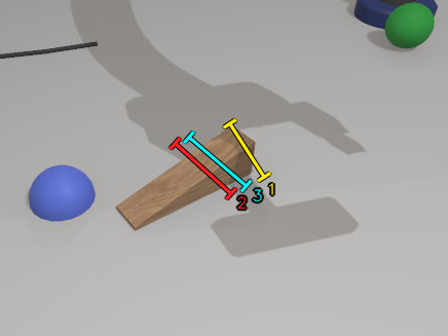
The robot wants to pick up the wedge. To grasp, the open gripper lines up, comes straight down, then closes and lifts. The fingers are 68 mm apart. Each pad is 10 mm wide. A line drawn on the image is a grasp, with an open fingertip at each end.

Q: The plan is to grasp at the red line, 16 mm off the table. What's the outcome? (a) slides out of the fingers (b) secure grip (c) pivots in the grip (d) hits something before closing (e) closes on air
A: b
